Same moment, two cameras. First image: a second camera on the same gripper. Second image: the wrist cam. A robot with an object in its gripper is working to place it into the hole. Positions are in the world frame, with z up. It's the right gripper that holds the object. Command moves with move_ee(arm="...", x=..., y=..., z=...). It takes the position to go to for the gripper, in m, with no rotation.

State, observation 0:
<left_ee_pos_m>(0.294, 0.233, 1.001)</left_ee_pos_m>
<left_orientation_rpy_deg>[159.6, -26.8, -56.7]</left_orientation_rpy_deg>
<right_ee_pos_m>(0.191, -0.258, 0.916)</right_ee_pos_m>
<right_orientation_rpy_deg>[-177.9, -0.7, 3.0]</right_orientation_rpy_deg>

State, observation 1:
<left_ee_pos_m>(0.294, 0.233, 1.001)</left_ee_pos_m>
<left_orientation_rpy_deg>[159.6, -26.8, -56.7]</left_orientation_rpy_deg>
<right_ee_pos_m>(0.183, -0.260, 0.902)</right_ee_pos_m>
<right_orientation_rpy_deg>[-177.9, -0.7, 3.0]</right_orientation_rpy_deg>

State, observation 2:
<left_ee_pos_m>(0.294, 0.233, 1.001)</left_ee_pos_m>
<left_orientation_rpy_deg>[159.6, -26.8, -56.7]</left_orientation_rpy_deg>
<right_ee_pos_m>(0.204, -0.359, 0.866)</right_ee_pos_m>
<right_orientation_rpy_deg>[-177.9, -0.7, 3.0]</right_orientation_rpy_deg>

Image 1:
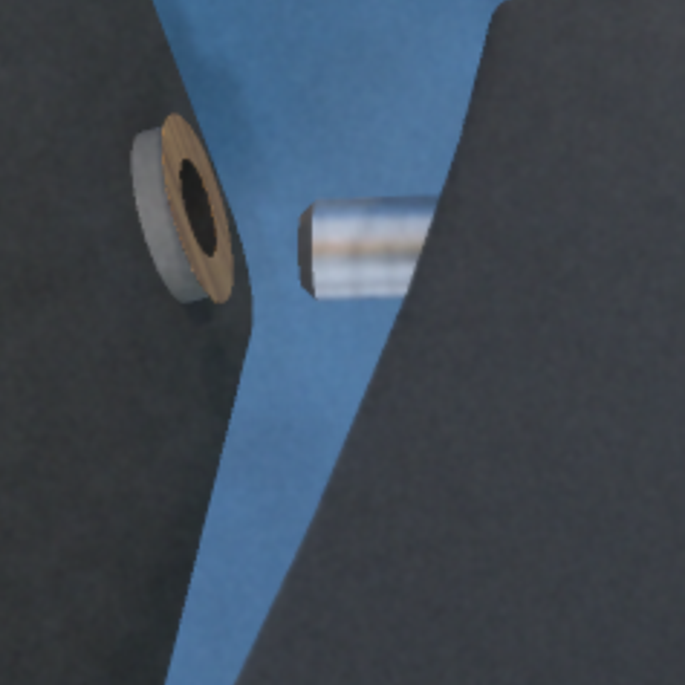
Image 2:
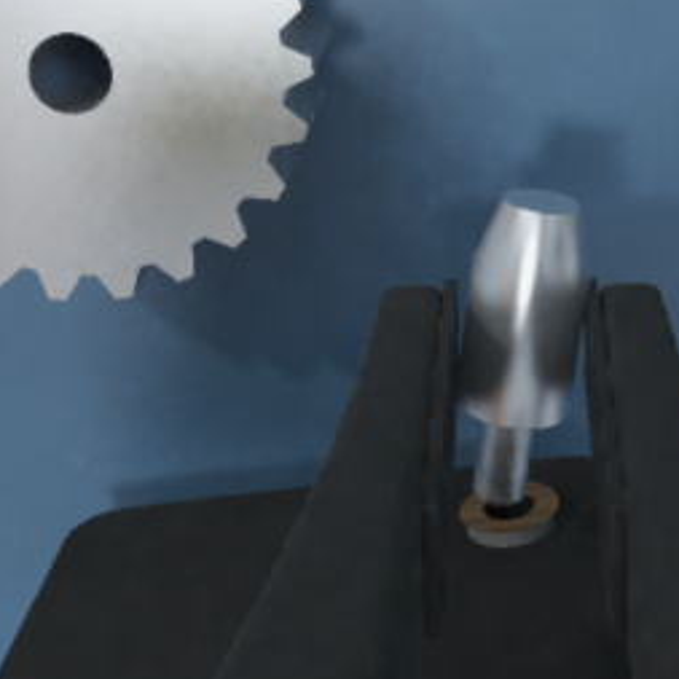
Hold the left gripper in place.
move_ee(arm="left", x=0.294, y=0.233, z=1.001)
